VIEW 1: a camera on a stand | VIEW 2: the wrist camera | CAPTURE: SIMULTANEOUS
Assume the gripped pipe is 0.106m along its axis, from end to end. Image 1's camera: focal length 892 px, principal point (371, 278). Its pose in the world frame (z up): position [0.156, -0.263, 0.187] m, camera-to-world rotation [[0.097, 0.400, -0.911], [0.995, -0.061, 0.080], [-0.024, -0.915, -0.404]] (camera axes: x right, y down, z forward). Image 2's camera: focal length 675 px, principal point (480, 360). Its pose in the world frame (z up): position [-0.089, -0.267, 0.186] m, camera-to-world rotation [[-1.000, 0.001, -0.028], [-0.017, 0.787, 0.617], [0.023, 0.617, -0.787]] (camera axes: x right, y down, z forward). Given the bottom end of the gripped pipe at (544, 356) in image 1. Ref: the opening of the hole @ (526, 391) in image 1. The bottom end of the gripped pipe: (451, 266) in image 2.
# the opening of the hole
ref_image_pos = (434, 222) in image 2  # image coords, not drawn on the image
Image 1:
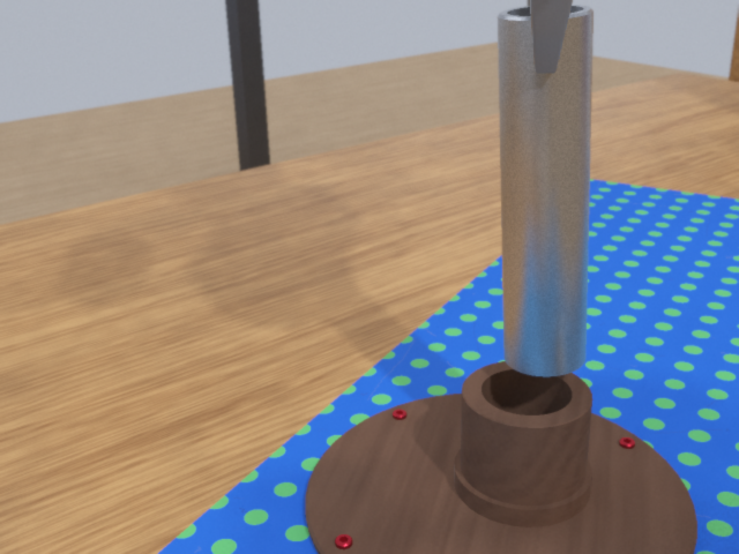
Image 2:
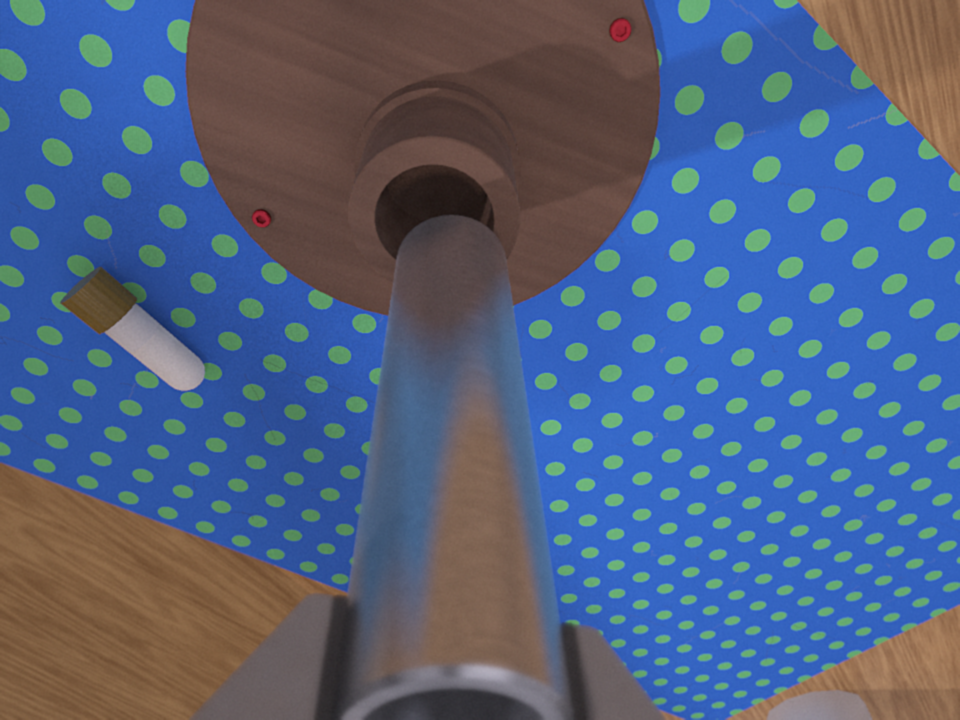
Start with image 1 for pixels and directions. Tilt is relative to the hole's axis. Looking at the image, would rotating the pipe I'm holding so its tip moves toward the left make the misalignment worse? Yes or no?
No
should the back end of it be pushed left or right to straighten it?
right
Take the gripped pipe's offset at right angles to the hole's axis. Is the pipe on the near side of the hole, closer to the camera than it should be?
No
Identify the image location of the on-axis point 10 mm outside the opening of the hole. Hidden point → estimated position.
(527, 363)
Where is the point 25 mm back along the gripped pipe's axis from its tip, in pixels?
(544, 284)
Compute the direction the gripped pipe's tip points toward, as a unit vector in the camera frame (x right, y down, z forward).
[0.08, 0.91, 0.40]
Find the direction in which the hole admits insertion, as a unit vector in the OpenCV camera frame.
[0.02, 0.91, 0.40]
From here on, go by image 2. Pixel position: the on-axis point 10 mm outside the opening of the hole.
(433, 242)
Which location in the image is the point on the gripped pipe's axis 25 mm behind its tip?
(451, 324)
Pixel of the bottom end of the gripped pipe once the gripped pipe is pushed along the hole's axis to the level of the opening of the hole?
(452, 246)
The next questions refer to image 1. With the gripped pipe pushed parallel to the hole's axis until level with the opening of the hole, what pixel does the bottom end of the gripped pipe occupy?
(542, 383)
